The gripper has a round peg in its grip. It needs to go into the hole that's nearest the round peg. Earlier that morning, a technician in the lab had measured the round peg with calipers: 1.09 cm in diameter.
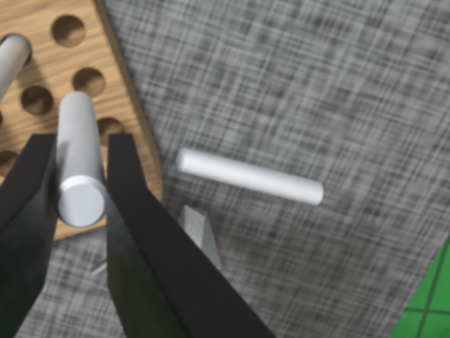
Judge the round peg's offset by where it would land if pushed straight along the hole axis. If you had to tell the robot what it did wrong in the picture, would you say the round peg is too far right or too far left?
I'd say it's too far left.
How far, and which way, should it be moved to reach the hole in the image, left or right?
2.5 mm right
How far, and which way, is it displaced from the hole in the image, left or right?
2.5 mm left
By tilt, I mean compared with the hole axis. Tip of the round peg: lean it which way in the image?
Right
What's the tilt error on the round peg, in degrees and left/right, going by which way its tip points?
4° left
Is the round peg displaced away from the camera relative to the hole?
No
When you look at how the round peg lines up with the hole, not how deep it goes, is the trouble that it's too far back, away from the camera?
No
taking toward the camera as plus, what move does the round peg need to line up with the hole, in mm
-5.1 mm
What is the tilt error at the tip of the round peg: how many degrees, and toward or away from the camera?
8° away from the camera
